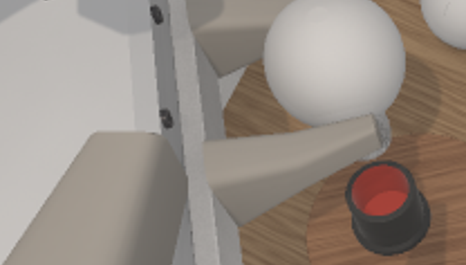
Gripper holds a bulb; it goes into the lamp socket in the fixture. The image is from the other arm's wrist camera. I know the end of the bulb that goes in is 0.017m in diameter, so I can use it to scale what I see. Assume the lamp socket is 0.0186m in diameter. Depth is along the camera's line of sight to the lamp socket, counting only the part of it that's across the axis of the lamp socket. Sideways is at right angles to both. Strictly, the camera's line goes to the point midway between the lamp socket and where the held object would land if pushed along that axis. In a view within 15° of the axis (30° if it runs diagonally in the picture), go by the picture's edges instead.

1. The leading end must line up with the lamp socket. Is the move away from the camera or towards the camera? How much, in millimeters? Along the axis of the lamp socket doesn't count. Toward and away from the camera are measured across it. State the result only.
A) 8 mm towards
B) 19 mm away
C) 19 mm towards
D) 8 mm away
A
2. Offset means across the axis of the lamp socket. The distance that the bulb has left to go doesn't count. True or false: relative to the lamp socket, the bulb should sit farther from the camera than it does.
False
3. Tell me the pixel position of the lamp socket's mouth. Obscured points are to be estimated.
(380, 190)
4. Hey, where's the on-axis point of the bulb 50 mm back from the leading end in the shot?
(325, 34)
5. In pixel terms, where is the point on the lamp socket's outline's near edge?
(389, 213)
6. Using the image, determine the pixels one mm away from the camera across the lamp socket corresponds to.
2.7
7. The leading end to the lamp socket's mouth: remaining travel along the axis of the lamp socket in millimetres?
18 mm
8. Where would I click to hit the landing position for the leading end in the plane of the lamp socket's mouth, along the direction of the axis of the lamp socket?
(377, 169)
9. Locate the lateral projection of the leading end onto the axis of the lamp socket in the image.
(368, 160)
